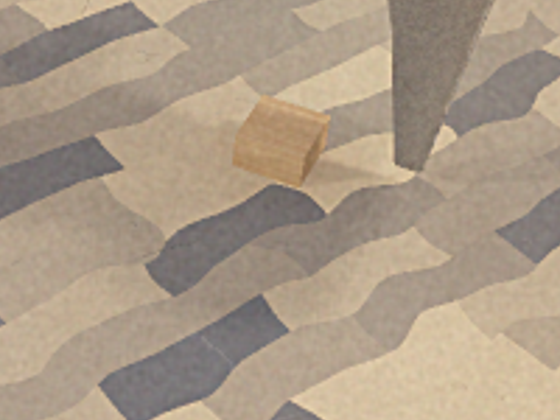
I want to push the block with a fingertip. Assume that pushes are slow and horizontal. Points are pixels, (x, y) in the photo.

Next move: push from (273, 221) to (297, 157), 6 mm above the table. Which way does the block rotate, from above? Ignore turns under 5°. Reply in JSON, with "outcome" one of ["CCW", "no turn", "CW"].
{"outcome": "CCW"}
